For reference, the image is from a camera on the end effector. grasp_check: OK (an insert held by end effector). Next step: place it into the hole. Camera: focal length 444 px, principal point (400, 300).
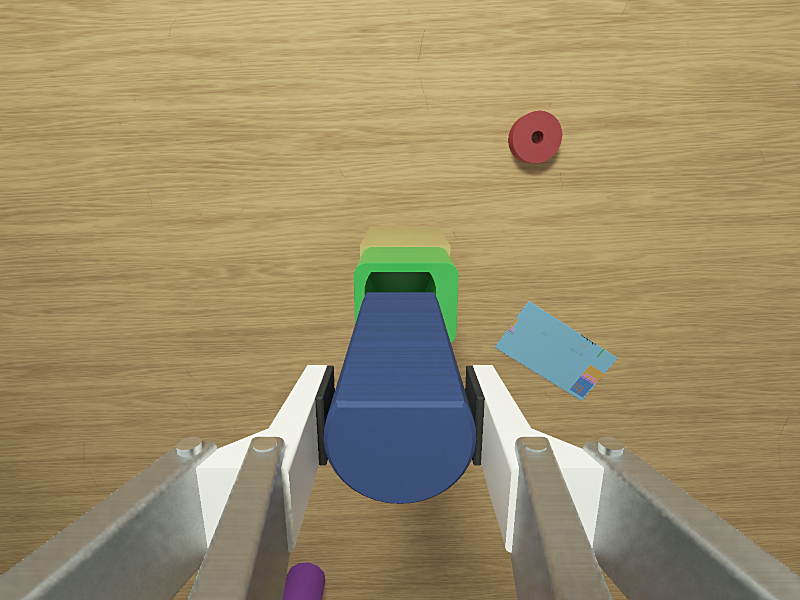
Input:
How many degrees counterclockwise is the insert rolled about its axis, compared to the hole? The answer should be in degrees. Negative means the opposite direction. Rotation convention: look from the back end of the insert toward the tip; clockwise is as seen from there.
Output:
0
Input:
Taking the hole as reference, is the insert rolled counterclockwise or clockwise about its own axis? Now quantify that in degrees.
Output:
0°
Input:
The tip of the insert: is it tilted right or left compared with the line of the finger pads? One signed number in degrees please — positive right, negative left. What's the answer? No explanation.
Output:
0
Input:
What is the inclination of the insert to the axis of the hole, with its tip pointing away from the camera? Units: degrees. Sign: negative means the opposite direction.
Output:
0
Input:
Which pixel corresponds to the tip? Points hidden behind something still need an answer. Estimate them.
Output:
(400, 313)
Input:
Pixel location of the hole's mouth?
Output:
(400, 293)
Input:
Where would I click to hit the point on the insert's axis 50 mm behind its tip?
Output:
(400, 353)
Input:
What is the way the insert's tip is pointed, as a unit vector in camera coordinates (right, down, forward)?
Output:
[0.00, -0.27, 0.96]
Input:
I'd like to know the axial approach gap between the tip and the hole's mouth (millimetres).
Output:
44 mm
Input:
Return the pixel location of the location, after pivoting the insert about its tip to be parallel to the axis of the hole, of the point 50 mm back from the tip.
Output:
(400, 354)
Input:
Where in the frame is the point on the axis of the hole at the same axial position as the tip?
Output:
(400, 316)
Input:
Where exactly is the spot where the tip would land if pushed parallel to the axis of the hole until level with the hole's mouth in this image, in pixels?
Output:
(400, 290)
